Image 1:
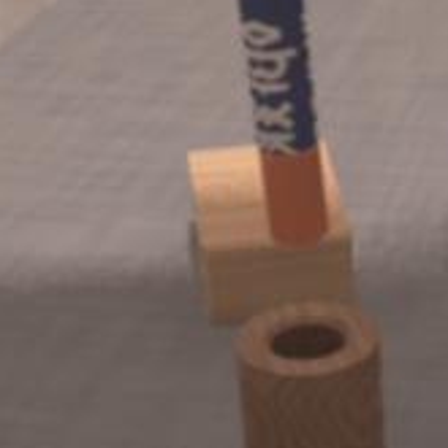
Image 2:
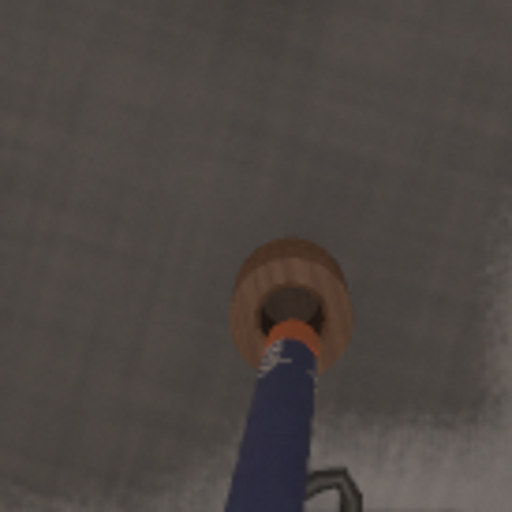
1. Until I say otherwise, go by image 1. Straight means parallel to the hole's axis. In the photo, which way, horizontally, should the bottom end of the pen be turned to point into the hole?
Left
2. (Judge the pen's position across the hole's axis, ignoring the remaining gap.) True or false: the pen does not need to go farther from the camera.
False
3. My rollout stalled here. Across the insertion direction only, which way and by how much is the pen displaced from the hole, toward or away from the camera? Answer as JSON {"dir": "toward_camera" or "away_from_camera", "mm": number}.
{"dir": "toward_camera", "mm": 1.1}
